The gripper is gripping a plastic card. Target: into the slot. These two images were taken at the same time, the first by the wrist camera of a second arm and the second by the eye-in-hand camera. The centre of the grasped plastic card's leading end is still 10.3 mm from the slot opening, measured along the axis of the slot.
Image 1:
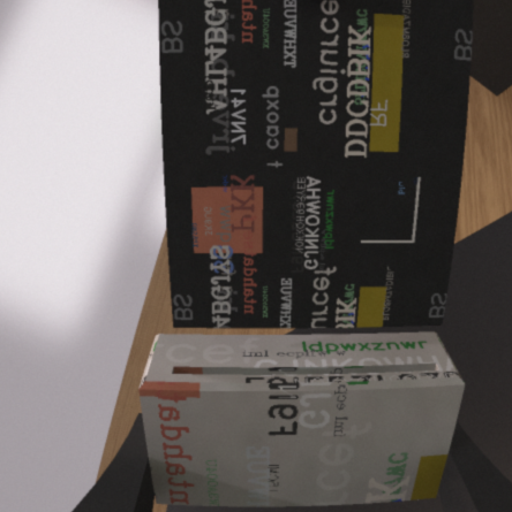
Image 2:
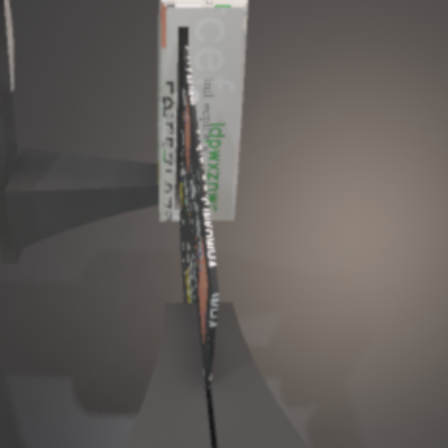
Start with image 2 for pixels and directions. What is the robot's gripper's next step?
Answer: It's lined up and straight, so guide it straight in.

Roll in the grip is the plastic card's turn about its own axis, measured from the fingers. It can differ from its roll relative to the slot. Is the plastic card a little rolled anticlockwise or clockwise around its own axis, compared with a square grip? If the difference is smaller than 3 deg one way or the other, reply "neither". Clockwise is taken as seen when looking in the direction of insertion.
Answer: neither
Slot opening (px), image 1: (308, 370)
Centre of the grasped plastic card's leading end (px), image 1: (310, 327)
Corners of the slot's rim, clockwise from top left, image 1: (173, 366), (436, 363), (439, 370), (171, 373)
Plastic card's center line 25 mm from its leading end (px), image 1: (315, 205)
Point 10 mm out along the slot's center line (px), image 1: (310, 328)
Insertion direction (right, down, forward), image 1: [0.00, 0.93, 0.36]
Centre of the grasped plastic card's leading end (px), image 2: (183, 144)
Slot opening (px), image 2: (181, 124)
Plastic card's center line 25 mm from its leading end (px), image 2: (188, 200)
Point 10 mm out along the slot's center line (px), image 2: (183, 143)
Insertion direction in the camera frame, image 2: [0.03, -0.41, 0.91]
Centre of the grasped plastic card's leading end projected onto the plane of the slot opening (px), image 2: (181, 124)
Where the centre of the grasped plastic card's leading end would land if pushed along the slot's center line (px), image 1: (308, 370)
